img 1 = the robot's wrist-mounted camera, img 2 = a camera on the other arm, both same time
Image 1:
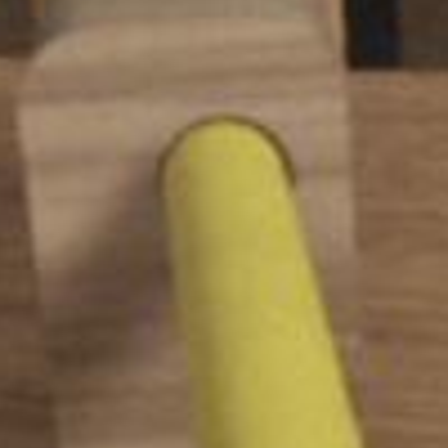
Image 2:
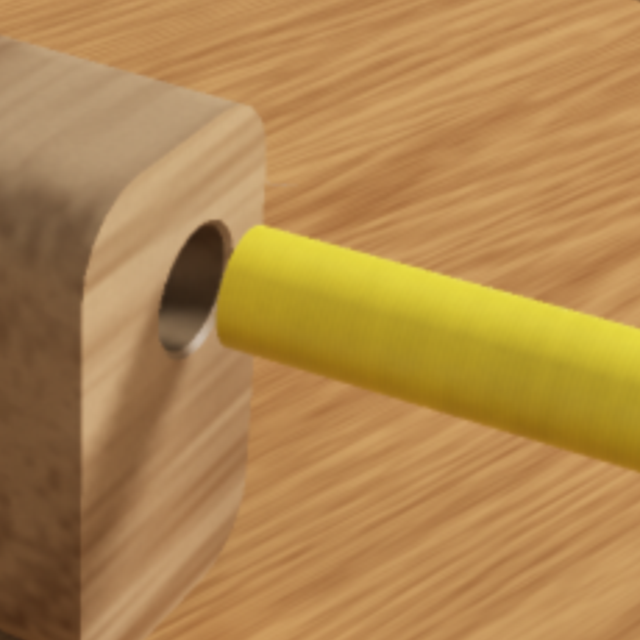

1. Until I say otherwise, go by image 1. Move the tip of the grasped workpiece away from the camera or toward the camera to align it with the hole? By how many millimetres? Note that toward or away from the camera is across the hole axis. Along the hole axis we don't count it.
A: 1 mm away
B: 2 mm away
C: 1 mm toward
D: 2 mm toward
B

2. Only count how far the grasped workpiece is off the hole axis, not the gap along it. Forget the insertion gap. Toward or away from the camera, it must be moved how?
Away from the camera

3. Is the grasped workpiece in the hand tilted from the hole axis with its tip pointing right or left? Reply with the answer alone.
left
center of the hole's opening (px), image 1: [225, 181]
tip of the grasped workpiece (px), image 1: [223, 179]
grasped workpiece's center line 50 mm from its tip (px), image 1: [264, 388]
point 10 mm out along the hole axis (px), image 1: [226, 215]
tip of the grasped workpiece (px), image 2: [244, 286]
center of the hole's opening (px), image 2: [196, 290]
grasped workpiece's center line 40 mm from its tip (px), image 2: [629, 398]
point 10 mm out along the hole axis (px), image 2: [281, 318]
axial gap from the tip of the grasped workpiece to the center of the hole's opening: 6 mm
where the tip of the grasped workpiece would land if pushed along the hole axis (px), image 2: [196, 271]
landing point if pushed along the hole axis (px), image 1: [223, 161]
